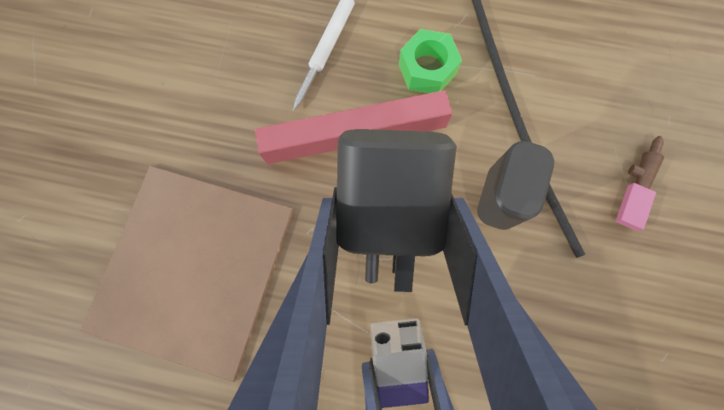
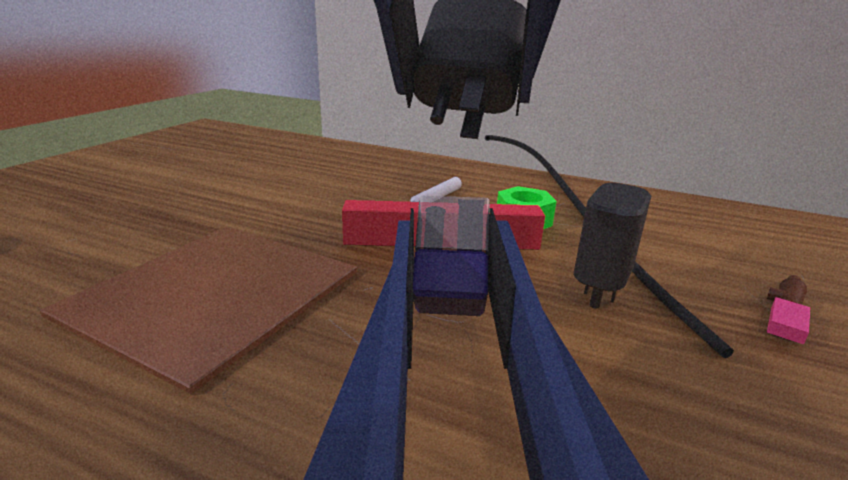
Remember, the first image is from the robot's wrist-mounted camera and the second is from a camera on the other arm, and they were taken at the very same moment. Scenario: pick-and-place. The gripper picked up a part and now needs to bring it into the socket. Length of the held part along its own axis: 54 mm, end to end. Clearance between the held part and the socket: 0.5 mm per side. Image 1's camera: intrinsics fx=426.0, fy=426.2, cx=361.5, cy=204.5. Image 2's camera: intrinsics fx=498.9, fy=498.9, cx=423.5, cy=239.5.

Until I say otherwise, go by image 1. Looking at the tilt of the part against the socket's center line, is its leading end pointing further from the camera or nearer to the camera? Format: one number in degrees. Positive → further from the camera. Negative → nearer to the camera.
-6
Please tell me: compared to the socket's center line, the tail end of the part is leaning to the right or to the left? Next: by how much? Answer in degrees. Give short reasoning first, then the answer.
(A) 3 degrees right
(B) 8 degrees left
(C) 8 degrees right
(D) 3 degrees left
Leading end at (387, 281)
50 mm back along its center line: (395, 147)
If it were straight, that would be at (374, 152)
The difference has a component of 22.6 px to the right
At about 3.15 px/mm, that's 22.6 / 3.15 = 7.2 mm
Its tail end leans asin(7.2 / 50) = 8° that way, so its leading end points to the left
So: C
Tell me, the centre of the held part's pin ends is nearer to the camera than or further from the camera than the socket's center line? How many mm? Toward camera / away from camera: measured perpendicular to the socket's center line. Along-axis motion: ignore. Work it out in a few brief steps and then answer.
Image 1: leading end at (387, 281), socket at (396, 336)
Image 2: leading end at (453, 122), socket at (454, 211)
Let g be the gap along the axis, d the offset away from image 1's camera, and s the offset to the right in image 1
s ≈ -1.5 mm
In image 1 it looks 19.4 mm out along the axis: 0.72 g + 0.7 d = 19.4
In image 2 it looks 29.6 mm out along the axis: 0.88 g - 0.48 d + 0.03 s = 29.6
Solving: g = 31.3 mm, d = -4.4 mm
So: 4.4 mm nearer
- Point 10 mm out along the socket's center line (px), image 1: (395, 317)
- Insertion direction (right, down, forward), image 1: [0.11, 0.89, 0.45]
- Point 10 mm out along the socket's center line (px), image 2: (455, 184)
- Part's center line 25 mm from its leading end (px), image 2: (466, 72)
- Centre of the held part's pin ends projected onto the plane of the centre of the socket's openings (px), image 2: (448, 204)
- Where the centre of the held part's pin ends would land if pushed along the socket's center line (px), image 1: (394, 345)
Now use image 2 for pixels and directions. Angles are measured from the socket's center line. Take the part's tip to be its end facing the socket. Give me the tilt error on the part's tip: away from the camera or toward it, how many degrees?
Toward the camera, 5°
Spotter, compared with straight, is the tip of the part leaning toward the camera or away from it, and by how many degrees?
Toward the camera, 5°
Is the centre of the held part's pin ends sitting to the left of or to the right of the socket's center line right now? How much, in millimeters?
1.7 mm left
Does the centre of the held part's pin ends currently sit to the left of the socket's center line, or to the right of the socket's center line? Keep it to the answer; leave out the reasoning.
Left
